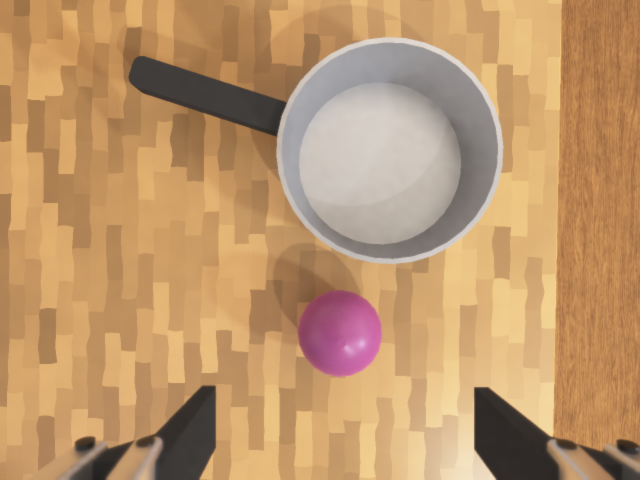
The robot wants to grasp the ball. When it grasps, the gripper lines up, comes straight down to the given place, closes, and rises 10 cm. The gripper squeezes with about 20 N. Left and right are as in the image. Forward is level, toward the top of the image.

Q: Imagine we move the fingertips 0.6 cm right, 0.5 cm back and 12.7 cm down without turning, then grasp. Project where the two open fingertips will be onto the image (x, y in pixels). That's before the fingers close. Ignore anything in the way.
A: (274, 341) and (412, 341)

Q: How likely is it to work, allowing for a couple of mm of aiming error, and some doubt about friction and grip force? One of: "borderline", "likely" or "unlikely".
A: unlikely

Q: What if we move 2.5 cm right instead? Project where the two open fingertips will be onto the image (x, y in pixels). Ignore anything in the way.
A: (284, 417) and (543, 418)

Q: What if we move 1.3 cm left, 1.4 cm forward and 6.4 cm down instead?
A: (223, 336) and (402, 336)

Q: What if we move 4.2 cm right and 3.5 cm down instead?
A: (328, 382) and (537, 383)

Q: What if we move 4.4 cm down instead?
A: (240, 376) and (439, 377)

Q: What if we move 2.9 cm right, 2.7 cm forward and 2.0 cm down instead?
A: (298, 331) and (526, 332)

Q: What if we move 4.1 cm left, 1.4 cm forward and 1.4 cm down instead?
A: (123, 366) and (357, 367)
